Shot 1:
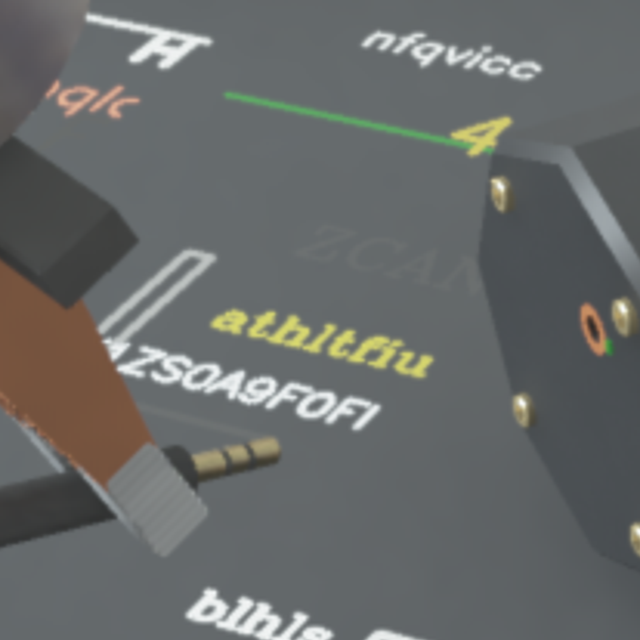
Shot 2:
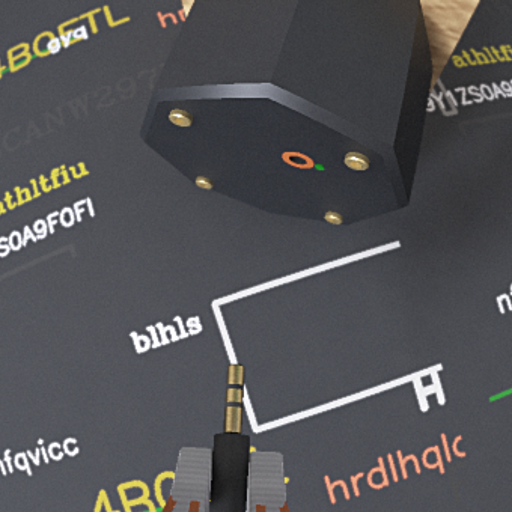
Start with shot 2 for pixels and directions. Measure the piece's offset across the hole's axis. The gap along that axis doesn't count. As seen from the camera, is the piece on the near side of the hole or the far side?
far

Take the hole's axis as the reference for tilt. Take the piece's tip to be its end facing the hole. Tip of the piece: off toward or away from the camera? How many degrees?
Away, 17°

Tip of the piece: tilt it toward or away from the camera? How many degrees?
Toward, 17°

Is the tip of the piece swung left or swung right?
It's swung left.

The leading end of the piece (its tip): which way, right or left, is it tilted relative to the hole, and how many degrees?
Left, 14°
